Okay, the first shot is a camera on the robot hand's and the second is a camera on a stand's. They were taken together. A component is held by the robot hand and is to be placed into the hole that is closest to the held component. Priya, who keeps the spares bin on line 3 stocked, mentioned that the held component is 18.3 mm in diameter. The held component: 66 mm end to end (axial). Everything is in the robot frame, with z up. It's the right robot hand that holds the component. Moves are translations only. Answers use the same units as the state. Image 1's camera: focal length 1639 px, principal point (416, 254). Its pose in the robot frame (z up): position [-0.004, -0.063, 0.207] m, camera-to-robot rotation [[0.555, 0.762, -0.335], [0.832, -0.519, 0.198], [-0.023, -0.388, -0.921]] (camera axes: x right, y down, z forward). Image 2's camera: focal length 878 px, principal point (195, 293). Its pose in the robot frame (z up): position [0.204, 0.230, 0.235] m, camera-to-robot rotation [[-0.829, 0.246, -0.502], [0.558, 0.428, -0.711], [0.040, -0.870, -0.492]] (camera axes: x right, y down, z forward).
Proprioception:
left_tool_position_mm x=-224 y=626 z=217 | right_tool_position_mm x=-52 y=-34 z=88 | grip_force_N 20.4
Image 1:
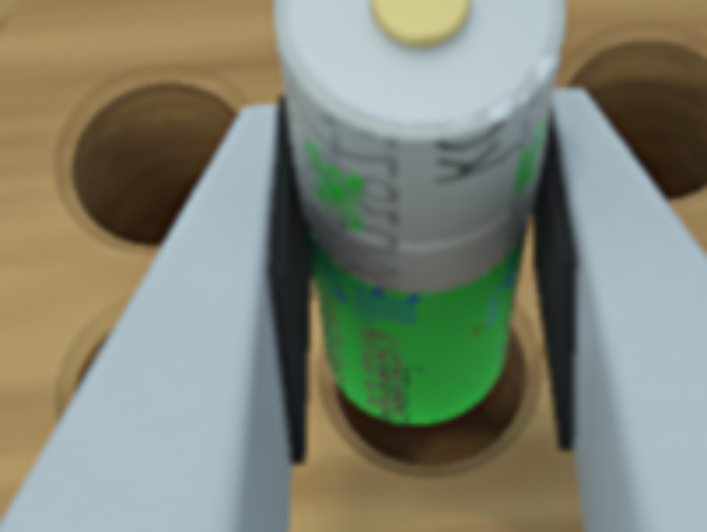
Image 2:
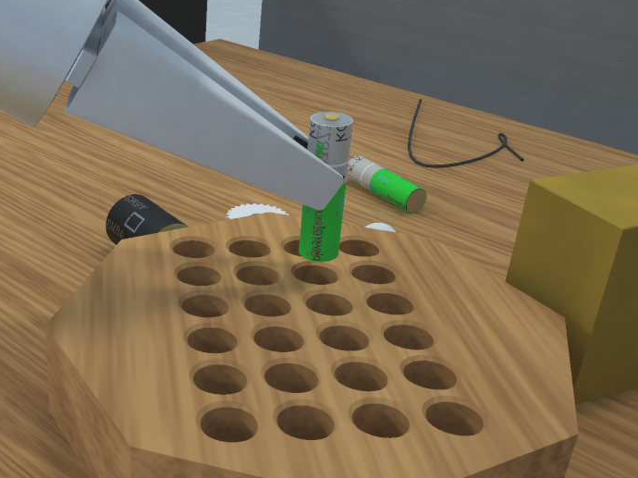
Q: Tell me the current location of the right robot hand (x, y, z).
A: x=-52 y=-34 z=88
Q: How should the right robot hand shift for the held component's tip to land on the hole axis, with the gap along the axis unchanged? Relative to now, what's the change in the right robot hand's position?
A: x=1 y=1 z=0
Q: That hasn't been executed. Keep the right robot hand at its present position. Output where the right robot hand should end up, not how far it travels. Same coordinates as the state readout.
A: x=-52 y=-34 z=88
